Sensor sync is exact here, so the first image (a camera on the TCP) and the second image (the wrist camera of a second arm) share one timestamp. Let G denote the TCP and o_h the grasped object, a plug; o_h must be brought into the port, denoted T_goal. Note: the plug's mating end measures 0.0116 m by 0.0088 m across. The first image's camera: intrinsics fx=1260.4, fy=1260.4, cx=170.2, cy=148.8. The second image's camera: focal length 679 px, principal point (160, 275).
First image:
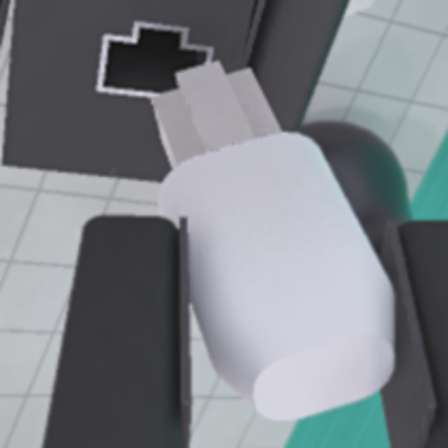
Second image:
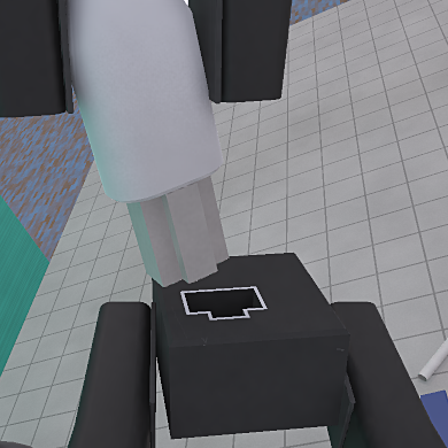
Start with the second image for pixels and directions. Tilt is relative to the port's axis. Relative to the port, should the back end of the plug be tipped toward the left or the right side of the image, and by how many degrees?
Toward the right side, 13 degrees

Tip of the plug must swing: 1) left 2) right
1

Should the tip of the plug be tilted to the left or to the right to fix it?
The tip should be tilted to the left.

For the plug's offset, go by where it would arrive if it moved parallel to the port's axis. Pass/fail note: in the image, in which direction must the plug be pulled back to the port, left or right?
Right

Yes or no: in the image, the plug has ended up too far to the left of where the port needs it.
Yes

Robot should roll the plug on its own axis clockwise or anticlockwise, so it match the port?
clockwise

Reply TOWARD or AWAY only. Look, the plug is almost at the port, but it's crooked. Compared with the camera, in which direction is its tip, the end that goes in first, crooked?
AWAY

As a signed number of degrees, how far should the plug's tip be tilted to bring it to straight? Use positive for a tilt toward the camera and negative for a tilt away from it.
+2°

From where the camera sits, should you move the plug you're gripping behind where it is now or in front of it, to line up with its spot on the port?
Behind

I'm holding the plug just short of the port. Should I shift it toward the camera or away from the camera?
I should shift it away from the camera.

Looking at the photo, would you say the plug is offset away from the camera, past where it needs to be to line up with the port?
No
